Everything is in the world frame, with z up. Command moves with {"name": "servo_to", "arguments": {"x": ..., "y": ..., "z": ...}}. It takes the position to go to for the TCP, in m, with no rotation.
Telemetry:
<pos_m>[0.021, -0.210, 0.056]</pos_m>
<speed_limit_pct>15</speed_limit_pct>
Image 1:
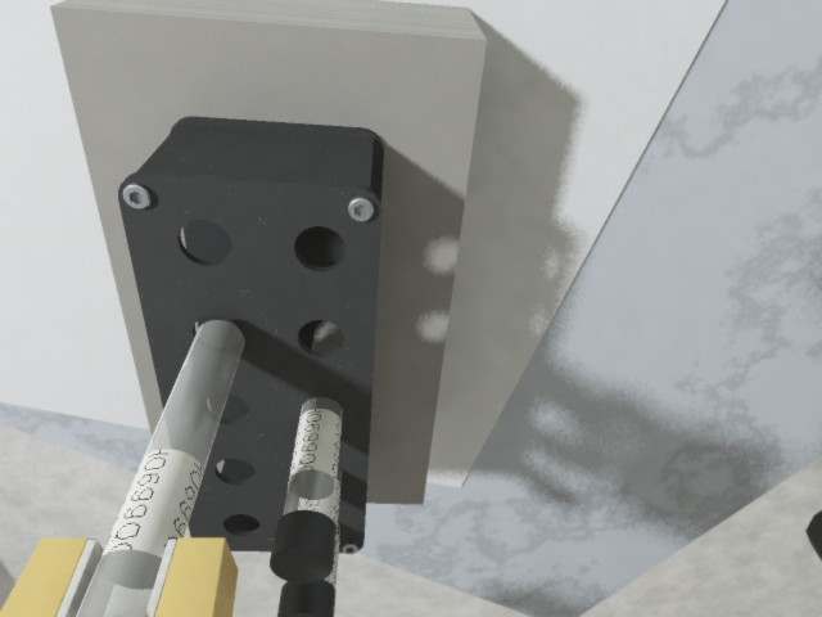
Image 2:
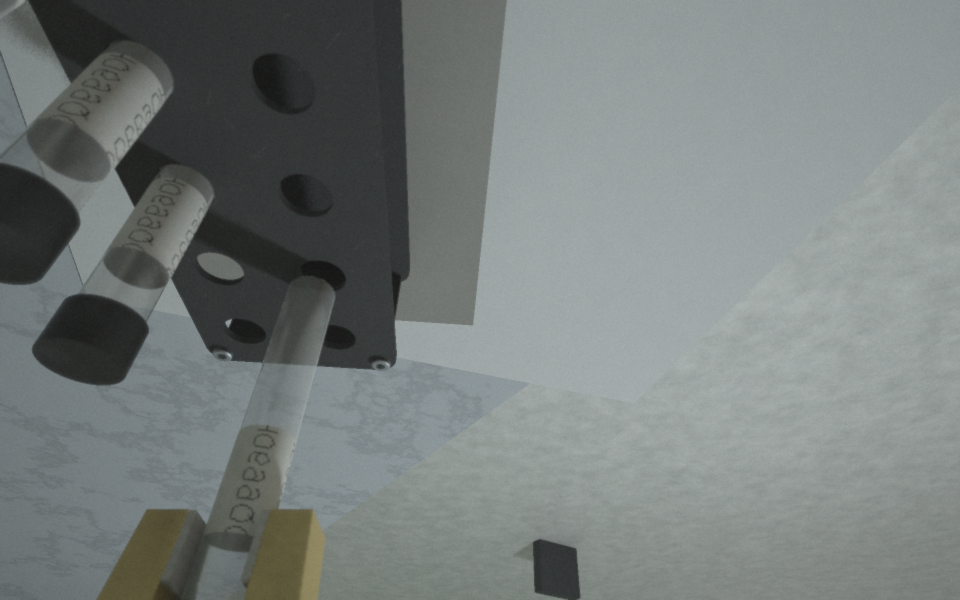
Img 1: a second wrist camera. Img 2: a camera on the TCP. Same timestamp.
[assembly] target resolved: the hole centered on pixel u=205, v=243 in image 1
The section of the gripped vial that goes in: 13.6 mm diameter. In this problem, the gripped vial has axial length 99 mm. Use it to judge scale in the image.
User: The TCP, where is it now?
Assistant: [0.021, -0.210, 0.056]

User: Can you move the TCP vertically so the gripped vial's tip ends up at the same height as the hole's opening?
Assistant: {"name": "servo_to", "arguments": {"x": 0.021, "y": -0.210, "z": 0.052}}
